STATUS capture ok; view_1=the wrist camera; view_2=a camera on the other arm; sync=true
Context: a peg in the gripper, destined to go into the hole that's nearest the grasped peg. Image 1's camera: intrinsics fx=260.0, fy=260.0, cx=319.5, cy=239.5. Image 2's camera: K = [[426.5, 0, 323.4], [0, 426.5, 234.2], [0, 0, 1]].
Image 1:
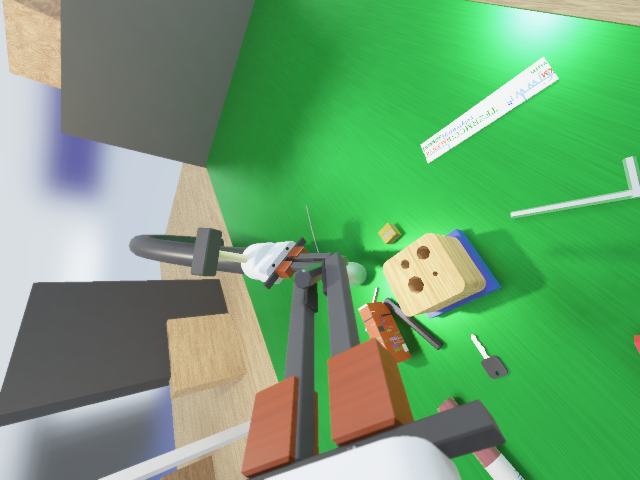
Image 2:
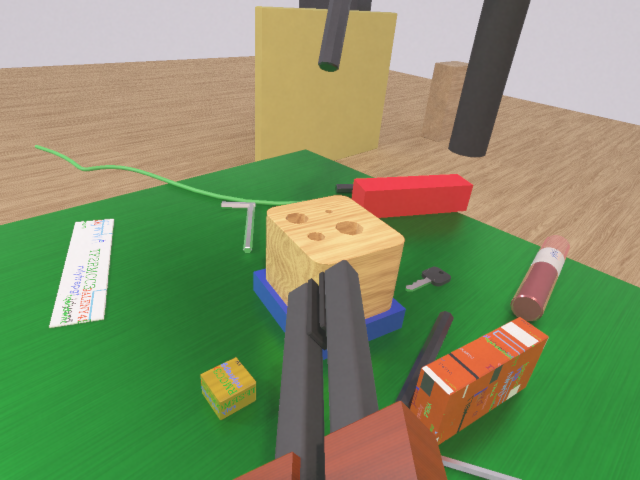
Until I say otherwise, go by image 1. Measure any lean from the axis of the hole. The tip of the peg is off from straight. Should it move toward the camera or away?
toward
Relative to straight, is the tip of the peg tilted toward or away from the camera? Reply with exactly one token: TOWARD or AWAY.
AWAY
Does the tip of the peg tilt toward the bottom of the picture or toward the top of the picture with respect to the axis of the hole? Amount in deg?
7° up
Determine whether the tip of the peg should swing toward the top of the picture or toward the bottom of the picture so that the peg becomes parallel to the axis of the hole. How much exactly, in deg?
7° down
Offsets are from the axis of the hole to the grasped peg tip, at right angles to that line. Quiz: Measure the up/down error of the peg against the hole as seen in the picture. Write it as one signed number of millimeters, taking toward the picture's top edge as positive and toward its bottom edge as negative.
+1.2 mm
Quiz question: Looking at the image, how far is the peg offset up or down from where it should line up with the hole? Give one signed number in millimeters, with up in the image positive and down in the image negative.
+1.2 mm
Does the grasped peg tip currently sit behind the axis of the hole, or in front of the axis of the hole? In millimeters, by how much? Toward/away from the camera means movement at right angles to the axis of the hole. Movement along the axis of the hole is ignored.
0.9 mm in front
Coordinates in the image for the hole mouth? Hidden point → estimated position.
[404, 264]
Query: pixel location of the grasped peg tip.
[343, 261]
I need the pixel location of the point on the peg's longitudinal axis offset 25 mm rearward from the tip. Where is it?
[334, 264]
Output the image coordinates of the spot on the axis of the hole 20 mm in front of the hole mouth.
[393, 264]
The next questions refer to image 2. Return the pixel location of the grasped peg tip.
[328, 68]
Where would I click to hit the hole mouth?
[316, 235]
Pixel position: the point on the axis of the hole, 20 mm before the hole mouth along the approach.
[319, 204]
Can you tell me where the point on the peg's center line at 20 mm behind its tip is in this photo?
[335, 26]
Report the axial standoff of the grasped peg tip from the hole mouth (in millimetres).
90.6
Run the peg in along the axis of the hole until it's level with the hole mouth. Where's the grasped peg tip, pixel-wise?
[314, 234]
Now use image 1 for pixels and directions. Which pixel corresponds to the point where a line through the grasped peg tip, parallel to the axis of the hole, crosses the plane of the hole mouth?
[405, 263]
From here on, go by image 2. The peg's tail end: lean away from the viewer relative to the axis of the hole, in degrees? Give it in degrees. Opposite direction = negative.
32
